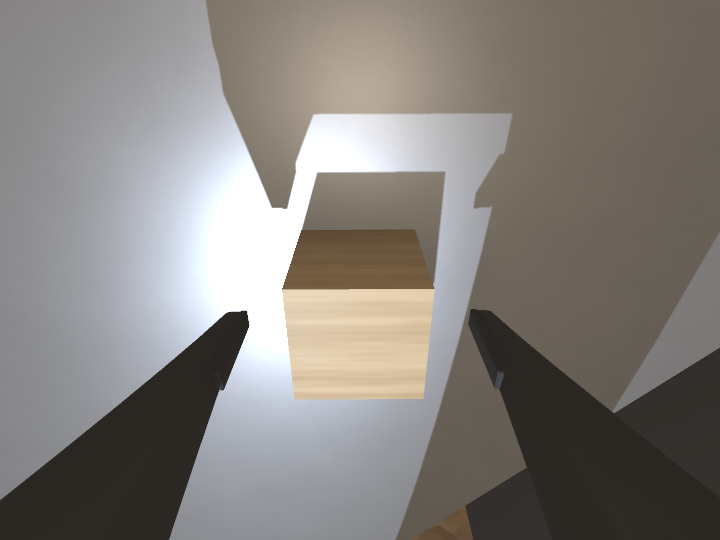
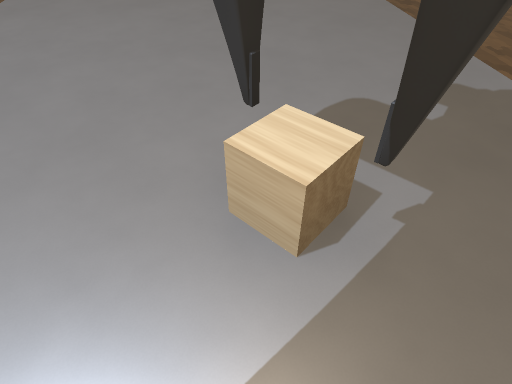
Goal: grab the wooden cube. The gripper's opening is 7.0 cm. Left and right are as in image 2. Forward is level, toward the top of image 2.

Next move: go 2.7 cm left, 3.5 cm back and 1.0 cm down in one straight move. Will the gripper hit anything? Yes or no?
No
